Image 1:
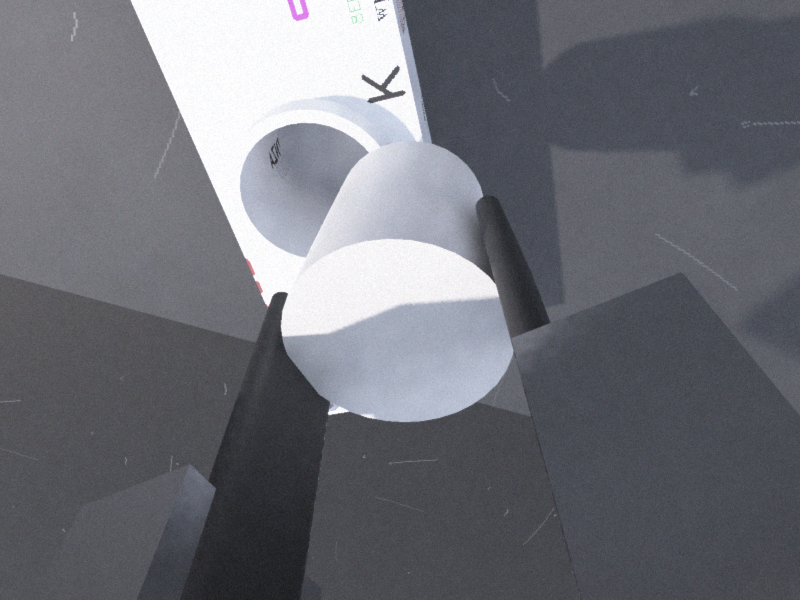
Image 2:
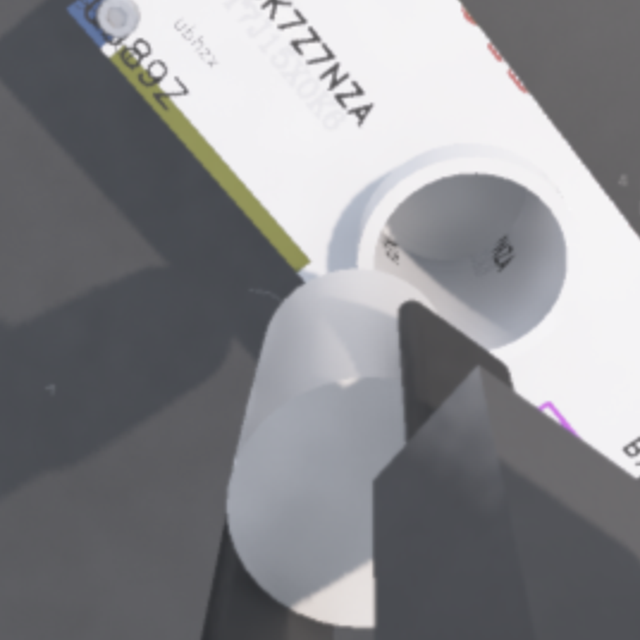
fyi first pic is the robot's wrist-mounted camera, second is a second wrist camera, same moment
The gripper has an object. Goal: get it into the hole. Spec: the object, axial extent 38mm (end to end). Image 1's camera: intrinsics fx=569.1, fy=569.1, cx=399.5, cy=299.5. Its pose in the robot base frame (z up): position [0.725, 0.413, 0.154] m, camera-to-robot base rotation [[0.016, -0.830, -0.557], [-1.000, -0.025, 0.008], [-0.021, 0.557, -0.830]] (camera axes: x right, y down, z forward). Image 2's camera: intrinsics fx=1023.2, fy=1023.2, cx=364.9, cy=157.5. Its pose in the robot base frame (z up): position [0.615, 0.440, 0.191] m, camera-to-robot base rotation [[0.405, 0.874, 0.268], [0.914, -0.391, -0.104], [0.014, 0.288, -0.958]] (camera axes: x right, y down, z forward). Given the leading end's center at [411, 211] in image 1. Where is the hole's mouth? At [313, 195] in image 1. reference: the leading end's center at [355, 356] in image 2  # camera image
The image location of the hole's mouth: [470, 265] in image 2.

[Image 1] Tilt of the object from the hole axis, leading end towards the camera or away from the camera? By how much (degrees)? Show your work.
If it were straight, the object would be seen about 25° from end-on
It's seen about 27° from end-on
Its rear end leans 27 - 25 = 2° away from the camera, so its leading end points towards the camera
Answer: 2° towards
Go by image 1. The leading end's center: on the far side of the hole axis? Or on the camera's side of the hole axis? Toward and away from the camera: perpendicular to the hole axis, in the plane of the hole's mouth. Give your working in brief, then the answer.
Image 1: leading end at [411, 211], hole at [313, 195]
Image 2: leading end at [355, 356], hole at [470, 265]
Let g be the gap along the axis, d the offset away from image 1's camera, and s the offset to the right in image 1
s ≈ 19.1 mm
In image 1 it looks -3.9 mm out along the axis: 0.43 g + 0.89 d - 0.17 s = -3.9
In image 2 it looks 8.1 mm out along the axis: 0.4 g - 0.91 d - 0.06 s = 8.1
Solving: g = 10.2 mm, d = -5.7 mm
Answer: camera's side
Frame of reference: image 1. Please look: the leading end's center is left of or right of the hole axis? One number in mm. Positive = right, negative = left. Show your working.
Leading end at [411, 211], hole at [313, 195]
Gap along the axis ≈ 10.2 mm
Pushed straight in, it lands at [411, 189]
Its miss has a component of 95.7 px right
Scale that way ≈ 5.0 px/mm
Offset = 95.7 / 5.0 = 19.1 mm
Answer: 19.1
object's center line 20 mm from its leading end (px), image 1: [405, 269]
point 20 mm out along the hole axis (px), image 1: [296, 242]
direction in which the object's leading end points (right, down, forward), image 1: [0.07, -0.58, 0.81]
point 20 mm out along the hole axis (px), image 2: [487, 323]
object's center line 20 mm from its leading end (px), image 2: [361, 425]
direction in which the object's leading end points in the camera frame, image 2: [-0.04, -0.25, 0.97]
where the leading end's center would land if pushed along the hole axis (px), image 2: [355, 324]
